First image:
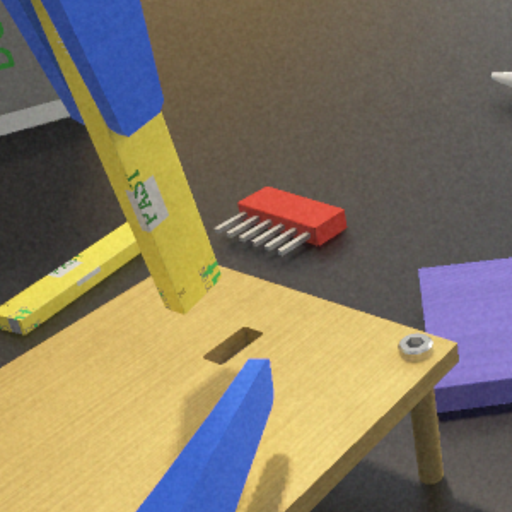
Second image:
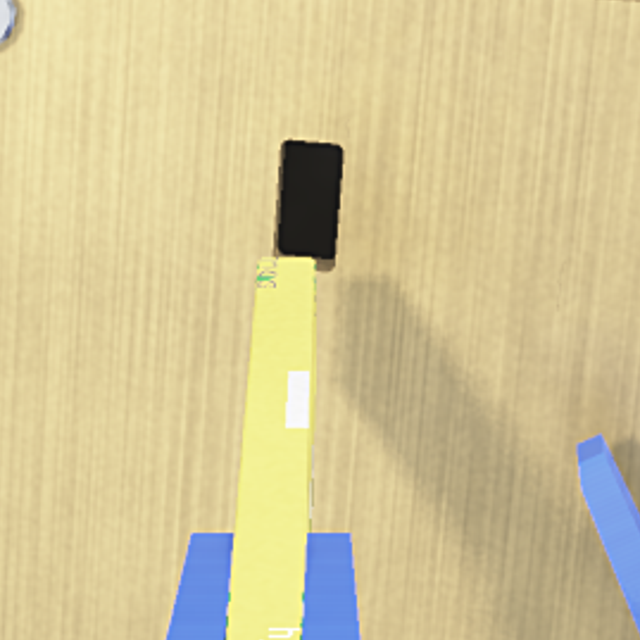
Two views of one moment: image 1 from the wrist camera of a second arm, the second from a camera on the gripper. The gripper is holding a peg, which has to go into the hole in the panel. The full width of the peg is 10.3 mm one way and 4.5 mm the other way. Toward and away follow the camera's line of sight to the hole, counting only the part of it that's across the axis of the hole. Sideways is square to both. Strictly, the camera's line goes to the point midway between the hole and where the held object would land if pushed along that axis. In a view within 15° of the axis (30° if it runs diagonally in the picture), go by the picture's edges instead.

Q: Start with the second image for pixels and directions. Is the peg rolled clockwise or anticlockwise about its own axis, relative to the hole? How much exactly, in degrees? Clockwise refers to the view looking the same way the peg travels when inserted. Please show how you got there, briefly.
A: Across its tip, its midline runs from [258, 318] to [316, 318]
Matched to the hole, that would run from [258, 316] to [316, 319]
So it's rolled about 4° anticlockwise
So: 4° anticlockwise
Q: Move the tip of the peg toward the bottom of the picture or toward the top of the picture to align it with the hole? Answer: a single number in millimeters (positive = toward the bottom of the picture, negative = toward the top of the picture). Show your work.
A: Tip at [287, 318], hole at [307, 206]
Gap along the axis ≈ 15.2 mm
Pushed straight in, it lands at [304, 269]
Its miss has a component of 62.9 px toward the bottom of the picture
Scale that way ≈ 11.44 px/mm
Offset = 62.9 / 11.44 = 5.5 mm
So: -5.5
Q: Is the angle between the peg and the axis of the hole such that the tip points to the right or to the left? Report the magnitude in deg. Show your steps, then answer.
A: Tip at [287, 318]
30 mm back along its center line: [275, 517]
If it were straight, that would be at [245, 441]
The difference has a component of 28.7 px to the right
At about 14.91 px/mm, that's 28.7 / 14.91 = 1.9 mm
Its rear end leans asin(1.9 / 30) = 4° that way, so its tip points to the left
So: 4° left
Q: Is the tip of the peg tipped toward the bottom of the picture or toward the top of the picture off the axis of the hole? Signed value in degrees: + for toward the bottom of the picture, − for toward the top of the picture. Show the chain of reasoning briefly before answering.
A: Tip at [287, 318]
30 mm back along its center line: [275, 517]
If it were straight, that would be at [245, 441]
The difference has a component of 77.9 px toward the bottom of the picture
At about 14.17 px/mm, that's 77.9 / 14.17 = 5.5 mm
Its rear end leans asin(5.5 / 30) = 11° that way, so its tip points toward the top of the picture
So: -11
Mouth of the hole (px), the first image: [233, 345]
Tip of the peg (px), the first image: [194, 291]
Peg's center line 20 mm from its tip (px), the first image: [158, 203]
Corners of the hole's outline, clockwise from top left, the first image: [200, 357], [244, 325], [264, 333], [221, 365]
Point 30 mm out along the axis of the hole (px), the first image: [199, 204]
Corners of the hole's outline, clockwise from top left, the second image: [280, 138], [344, 144], [334, 273], [271, 267]
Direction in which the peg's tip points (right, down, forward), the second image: [0.00, -0.41, 0.91]
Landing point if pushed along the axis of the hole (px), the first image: [211, 361]
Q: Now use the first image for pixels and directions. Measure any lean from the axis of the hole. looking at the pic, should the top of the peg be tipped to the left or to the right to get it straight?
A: right
